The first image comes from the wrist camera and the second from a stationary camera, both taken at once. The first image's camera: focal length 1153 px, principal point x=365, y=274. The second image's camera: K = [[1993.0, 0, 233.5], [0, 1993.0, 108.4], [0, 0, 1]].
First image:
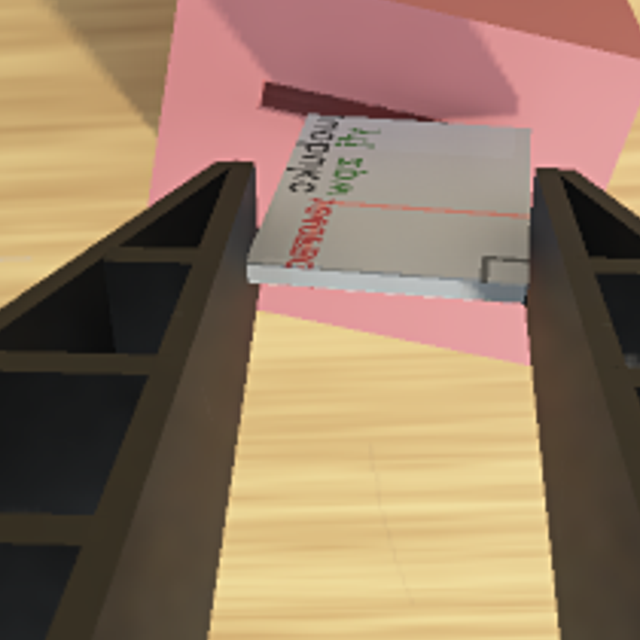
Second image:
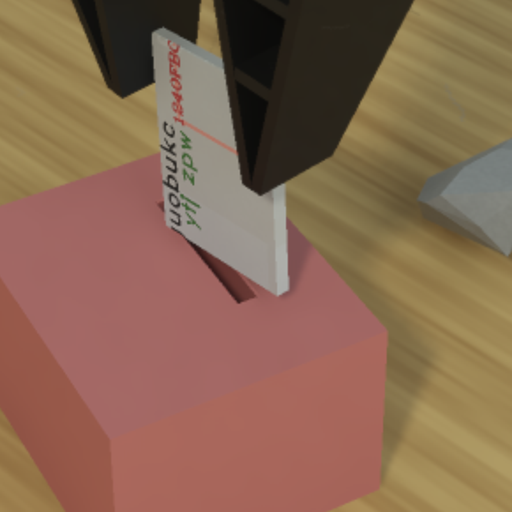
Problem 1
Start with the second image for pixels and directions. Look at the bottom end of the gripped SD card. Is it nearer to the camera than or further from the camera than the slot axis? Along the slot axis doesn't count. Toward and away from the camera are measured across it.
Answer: nearer

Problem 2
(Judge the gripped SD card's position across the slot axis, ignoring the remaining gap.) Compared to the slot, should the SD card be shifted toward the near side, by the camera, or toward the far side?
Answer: Toward the far side, 3.9 mm.

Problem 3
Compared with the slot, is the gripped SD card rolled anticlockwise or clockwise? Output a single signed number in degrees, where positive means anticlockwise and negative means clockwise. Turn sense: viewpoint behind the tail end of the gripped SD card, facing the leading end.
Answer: 13

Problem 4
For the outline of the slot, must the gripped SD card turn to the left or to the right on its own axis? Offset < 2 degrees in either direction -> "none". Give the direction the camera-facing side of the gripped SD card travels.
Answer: left

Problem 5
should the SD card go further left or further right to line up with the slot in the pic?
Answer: further left

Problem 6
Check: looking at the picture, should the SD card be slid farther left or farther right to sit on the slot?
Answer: Farther left

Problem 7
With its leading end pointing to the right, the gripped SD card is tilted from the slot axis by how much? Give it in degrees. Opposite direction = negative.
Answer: 2

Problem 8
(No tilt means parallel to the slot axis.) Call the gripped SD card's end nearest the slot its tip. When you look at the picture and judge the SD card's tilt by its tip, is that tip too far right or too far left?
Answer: The tip is too far right.

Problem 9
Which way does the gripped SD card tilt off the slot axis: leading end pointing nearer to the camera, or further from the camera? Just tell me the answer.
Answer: nearer

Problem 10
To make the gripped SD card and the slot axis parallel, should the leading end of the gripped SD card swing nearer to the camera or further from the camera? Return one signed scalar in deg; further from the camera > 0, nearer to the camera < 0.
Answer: 6
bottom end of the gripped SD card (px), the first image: x=418, y=129
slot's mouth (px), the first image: x=374, y=119
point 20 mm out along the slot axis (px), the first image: x=369, y=213
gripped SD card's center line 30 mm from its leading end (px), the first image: x=387, y=271
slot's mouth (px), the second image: x=205, y=247
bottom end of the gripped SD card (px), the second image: x=225, y=257
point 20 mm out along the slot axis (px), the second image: x=203, y=135
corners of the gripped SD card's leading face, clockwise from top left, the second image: x=165, y=226, x=177, y=220, x=288, y=291, x=277, y=297
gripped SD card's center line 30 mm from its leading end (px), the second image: x=215, y=72
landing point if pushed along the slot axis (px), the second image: x=225, y=265
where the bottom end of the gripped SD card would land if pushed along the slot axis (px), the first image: x=418, y=124
